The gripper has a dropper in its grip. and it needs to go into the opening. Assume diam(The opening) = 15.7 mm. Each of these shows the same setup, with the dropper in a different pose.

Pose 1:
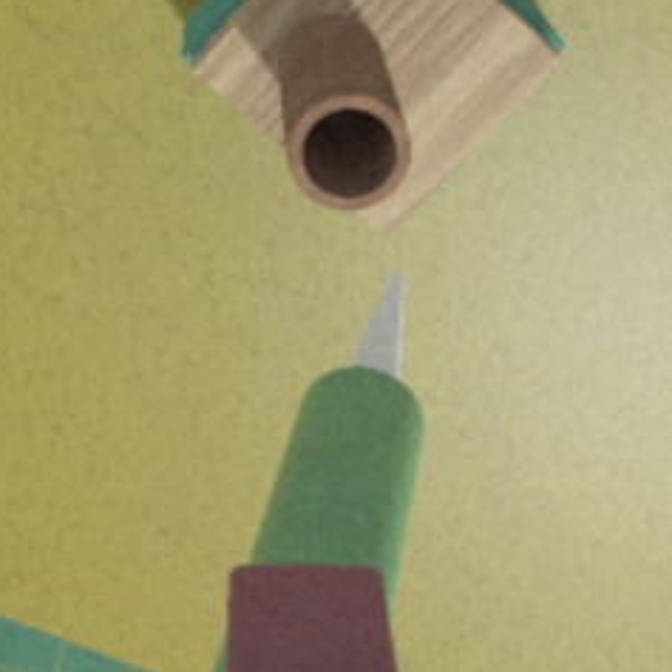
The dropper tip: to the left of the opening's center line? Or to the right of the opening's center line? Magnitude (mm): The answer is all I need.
2.9 mm right
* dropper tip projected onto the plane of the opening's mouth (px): [360, 123]

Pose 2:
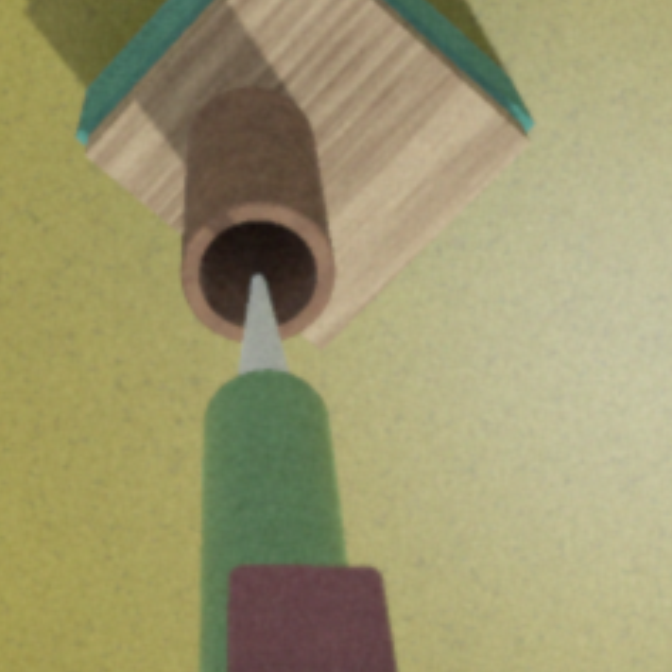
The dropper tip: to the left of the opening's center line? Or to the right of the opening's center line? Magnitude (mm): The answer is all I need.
0.0 mm
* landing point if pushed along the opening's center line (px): [258, 275]
